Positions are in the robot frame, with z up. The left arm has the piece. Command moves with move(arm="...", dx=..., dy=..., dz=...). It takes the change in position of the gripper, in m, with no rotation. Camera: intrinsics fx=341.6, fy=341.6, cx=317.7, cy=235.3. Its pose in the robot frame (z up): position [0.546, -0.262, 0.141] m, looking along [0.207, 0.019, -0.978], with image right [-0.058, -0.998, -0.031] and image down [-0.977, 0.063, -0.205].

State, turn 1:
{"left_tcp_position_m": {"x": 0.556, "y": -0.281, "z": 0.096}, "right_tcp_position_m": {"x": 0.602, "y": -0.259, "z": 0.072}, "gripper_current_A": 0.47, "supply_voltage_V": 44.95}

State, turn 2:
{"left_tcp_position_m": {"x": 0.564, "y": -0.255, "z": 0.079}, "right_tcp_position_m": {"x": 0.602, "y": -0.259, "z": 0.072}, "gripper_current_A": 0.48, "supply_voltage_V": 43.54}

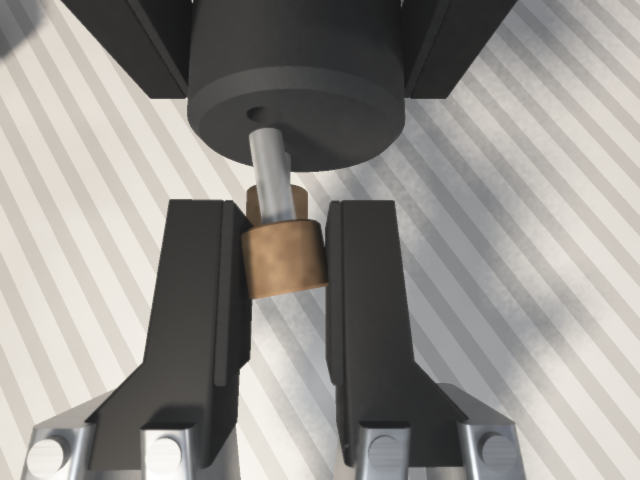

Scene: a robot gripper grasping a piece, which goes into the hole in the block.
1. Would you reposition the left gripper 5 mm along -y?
move(arm="left", dx=0.000, dy=-0.005, dz=0.000)

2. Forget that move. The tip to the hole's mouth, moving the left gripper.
move(arm="left", dx=0.003, dy=0.000, dz=0.002)
